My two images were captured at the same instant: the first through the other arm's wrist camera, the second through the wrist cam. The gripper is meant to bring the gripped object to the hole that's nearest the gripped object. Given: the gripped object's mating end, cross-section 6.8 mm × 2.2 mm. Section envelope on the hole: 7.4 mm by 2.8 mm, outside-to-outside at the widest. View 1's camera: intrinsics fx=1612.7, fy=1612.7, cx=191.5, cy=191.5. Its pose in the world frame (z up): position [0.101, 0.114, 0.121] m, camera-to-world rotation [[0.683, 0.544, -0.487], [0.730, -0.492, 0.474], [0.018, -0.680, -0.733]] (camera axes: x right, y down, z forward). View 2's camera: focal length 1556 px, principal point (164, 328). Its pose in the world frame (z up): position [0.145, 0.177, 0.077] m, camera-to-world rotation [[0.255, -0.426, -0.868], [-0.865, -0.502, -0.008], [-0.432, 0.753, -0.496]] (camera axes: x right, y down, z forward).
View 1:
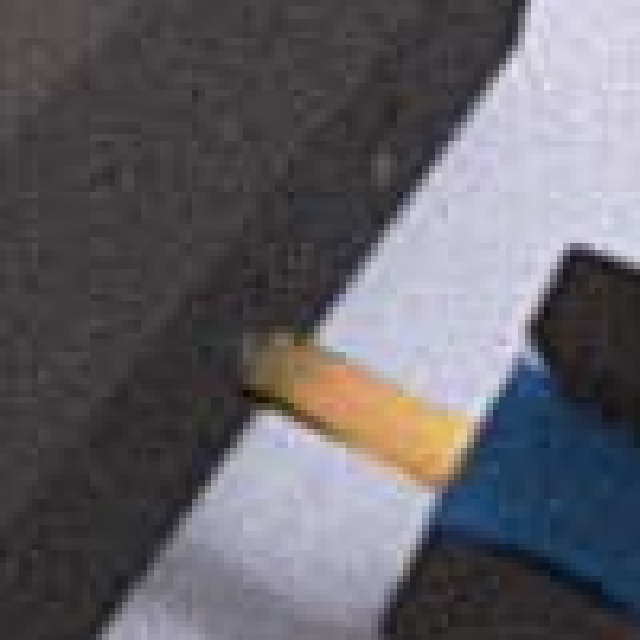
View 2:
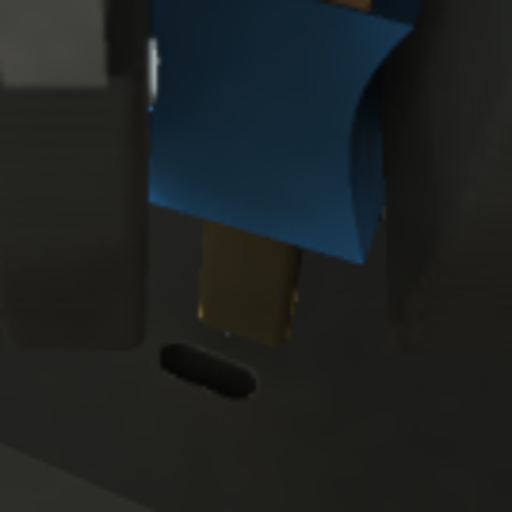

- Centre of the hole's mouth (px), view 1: (248, 312)
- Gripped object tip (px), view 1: (258, 360)
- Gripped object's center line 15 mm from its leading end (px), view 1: (431, 445)
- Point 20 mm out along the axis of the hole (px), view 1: (485, 426)
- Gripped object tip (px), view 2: (244, 325)
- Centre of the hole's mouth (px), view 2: (207, 369)
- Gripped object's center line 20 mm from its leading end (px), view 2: (263, 145)
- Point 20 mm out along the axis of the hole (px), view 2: (219, 198)
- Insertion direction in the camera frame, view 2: [-0.01, 0.54, 0.84]
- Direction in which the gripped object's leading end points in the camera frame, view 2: [-0.01, 0.54, 0.84]
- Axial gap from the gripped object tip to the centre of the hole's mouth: 1.8 mm
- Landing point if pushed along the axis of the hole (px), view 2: (243, 338)
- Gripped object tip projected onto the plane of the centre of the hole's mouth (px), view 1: (238, 350)
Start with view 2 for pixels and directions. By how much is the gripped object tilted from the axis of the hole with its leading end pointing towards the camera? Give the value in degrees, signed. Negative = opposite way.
0.0
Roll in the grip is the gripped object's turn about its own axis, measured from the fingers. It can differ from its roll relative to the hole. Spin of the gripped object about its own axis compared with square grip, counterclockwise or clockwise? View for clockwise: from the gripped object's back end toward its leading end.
Clockwise
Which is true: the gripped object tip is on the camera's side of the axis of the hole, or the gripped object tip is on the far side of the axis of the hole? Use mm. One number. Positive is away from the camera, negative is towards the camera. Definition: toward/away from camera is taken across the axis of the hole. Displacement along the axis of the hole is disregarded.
+2.9
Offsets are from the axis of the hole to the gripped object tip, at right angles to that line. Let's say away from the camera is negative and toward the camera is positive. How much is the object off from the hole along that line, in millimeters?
-2.9 mm
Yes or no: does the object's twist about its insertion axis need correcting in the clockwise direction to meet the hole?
Yes
